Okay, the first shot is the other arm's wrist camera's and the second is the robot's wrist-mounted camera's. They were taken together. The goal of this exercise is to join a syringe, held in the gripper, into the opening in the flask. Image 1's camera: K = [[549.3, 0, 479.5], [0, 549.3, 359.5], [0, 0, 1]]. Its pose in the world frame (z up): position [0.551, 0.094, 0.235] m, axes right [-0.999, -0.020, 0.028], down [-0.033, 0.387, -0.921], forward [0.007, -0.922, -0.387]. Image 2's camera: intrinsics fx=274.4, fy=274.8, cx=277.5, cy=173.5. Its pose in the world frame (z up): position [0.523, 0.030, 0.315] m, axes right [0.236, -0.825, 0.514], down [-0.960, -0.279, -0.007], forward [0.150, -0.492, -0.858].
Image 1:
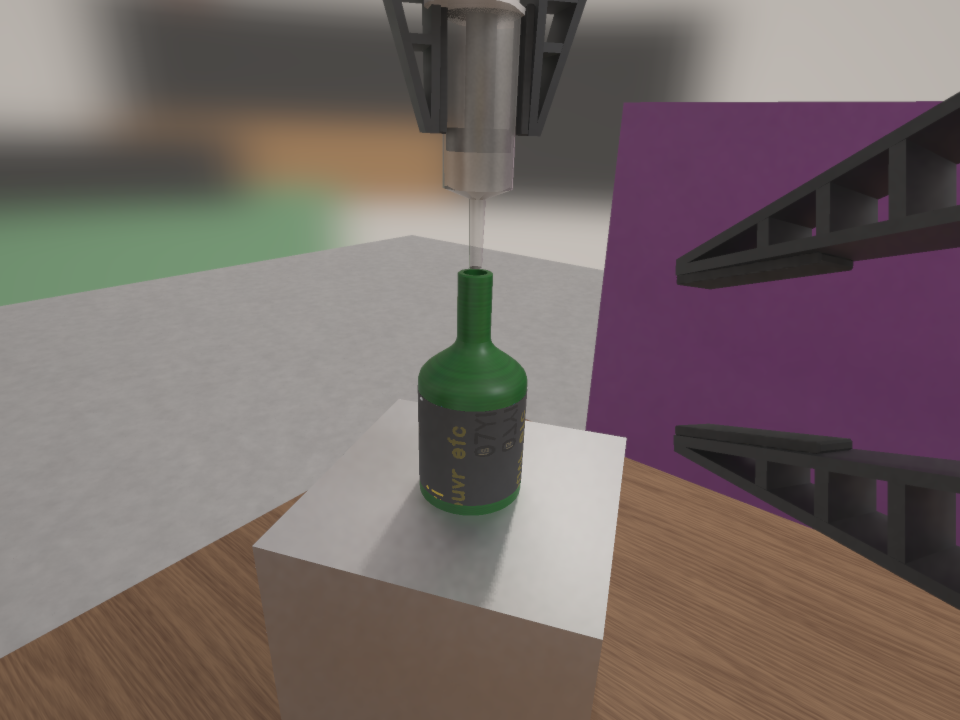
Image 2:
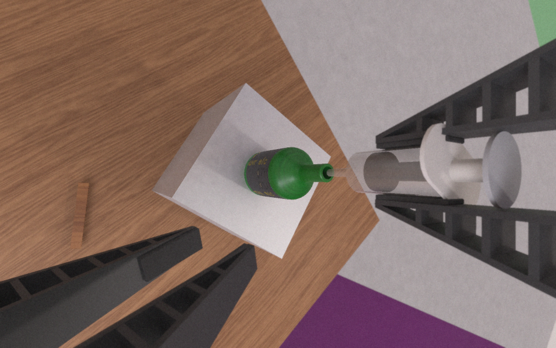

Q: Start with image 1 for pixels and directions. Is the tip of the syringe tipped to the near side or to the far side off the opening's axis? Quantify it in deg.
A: 0.0°
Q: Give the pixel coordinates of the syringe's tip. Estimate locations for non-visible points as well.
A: [475, 267]
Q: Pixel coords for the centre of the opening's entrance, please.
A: [475, 272]
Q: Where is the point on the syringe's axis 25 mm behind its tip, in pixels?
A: [477, 181]
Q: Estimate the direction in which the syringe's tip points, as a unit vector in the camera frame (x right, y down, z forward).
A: [-0.03, 0.92, 0.39]
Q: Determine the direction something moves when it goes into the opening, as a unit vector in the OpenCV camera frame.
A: [-0.03, 0.92, 0.39]
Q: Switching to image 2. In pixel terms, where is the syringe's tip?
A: [329, 172]
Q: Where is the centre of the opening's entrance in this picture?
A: [327, 172]
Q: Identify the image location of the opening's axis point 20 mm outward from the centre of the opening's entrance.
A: [353, 172]
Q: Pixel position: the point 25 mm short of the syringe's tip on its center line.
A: [363, 172]
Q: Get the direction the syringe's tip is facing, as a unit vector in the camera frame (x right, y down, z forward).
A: [-0.51, 0.01, 0.86]
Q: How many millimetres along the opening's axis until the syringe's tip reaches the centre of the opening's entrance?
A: 1.5 mm
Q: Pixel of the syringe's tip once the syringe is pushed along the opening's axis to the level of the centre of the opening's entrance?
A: [327, 172]
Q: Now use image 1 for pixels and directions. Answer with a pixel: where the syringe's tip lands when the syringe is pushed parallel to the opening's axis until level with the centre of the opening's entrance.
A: [475, 272]
